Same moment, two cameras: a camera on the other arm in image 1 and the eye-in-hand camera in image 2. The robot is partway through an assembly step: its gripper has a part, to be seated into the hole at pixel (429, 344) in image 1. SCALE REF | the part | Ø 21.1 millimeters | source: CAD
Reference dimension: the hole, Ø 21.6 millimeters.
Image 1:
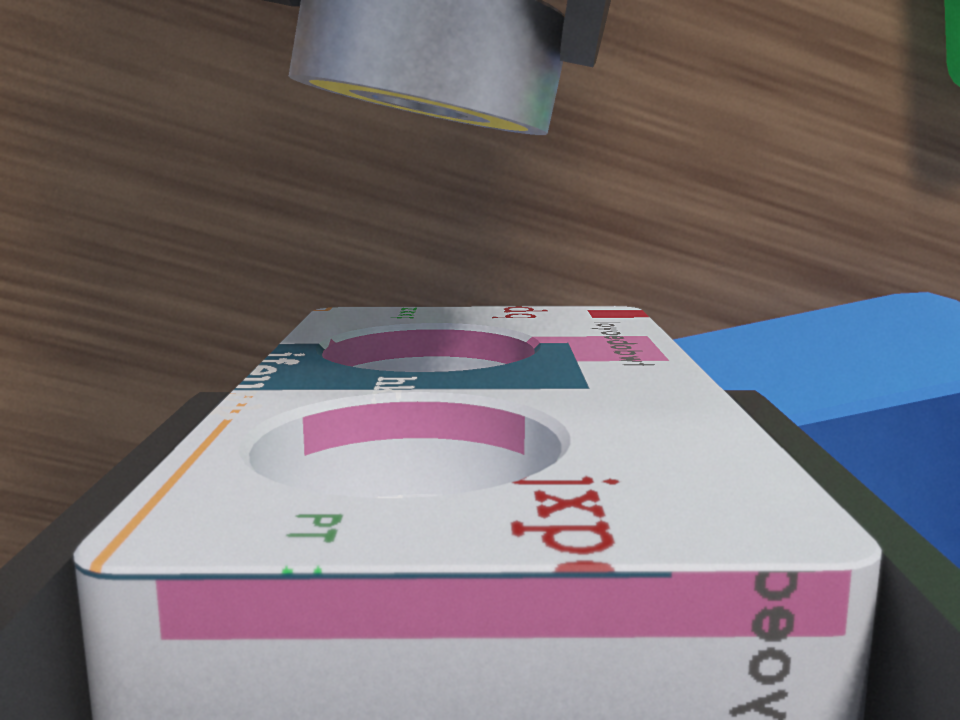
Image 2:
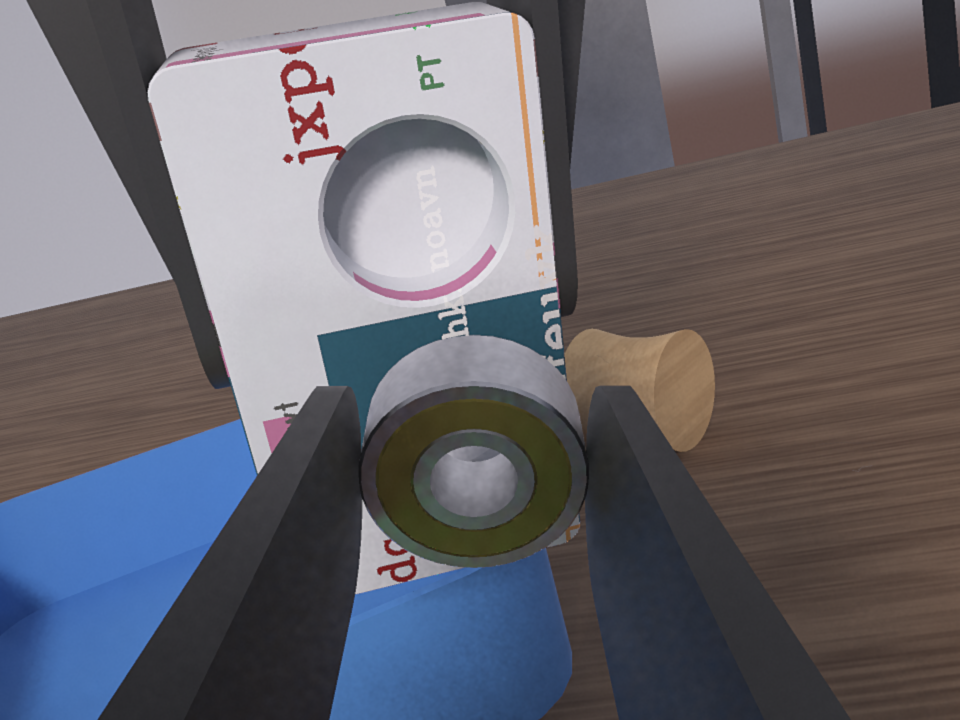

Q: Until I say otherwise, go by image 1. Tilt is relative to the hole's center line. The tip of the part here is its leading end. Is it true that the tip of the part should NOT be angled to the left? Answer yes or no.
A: yes
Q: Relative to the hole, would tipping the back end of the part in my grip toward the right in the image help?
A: No
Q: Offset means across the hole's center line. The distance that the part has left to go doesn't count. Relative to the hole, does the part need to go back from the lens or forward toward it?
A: Back from the lens, 14 mm.
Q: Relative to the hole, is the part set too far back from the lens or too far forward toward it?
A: Too far forward toward the lens, 14 mm.
